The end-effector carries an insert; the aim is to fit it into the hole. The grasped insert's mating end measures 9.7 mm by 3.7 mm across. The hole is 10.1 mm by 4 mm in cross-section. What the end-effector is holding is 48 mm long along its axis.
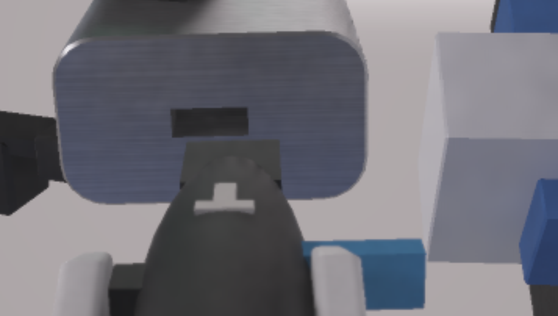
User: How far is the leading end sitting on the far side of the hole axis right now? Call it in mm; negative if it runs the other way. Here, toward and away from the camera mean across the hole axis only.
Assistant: -5.9
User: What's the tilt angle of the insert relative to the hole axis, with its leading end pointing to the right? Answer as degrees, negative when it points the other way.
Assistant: 0.0
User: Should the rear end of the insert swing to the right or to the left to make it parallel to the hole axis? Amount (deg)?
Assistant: 0.0°
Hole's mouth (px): (209, 122)
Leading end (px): (233, 155)
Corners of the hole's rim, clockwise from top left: (170, 108), (247, 106), (248, 135), (172, 137)
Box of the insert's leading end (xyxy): [189, 139, 277, 172]
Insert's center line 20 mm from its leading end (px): (228, 247)
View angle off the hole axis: 21.7°
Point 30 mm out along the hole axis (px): (196, 230)
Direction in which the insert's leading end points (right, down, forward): [0.00, -0.33, 0.94]
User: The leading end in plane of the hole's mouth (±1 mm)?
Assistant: No
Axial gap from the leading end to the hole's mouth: 23.8 mm
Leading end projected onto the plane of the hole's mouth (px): (237, 81)
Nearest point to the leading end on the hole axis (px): (199, 203)
